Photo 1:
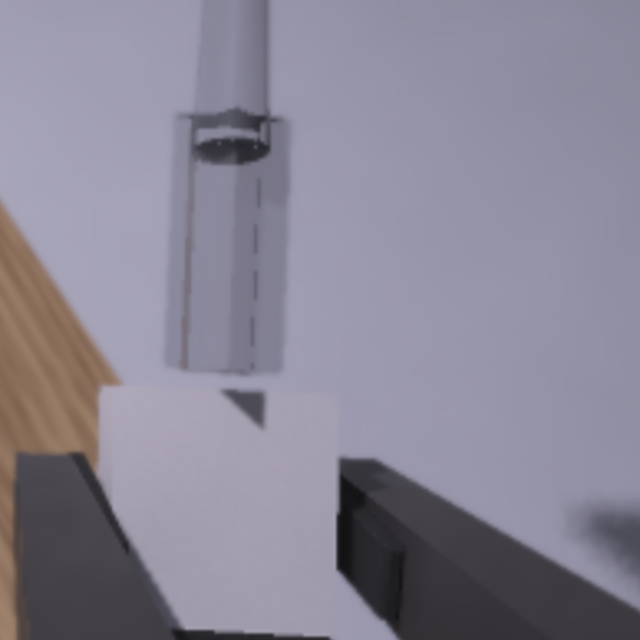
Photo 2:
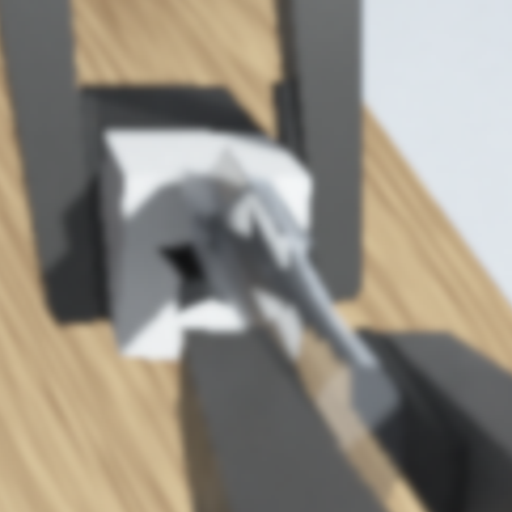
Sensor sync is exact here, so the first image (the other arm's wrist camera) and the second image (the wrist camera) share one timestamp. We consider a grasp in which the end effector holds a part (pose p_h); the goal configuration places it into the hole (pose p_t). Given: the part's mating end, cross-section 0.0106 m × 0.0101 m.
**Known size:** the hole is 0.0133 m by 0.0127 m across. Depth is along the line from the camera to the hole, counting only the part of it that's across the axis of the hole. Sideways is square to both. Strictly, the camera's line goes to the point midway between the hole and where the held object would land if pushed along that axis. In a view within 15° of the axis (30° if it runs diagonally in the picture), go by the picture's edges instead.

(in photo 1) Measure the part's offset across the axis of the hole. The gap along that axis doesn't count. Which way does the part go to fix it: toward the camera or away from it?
Away from the camera, 9.0 mm.
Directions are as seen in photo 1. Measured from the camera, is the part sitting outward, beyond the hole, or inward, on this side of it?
Inward
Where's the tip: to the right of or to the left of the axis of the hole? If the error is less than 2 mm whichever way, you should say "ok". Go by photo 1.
ok
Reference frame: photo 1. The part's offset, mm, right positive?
1.0 mm
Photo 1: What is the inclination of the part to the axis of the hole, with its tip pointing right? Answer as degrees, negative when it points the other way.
-1
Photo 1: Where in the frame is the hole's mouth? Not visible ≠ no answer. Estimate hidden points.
(209, 389)
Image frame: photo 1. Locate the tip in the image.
(220, 372)
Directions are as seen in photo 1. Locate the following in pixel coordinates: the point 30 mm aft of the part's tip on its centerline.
(233, 53)
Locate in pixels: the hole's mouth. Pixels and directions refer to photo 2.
(213, 267)
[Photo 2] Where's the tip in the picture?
(222, 191)
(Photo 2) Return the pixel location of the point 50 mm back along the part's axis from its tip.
(307, 359)
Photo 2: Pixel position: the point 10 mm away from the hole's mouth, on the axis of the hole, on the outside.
(228, 295)
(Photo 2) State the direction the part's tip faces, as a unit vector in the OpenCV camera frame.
[0.00, -0.22, 0.98]
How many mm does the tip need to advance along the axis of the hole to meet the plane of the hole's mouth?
1.6 mm
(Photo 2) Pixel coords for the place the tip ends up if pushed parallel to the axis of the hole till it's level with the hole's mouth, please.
(219, 188)
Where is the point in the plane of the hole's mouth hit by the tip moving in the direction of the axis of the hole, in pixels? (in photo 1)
(220, 389)
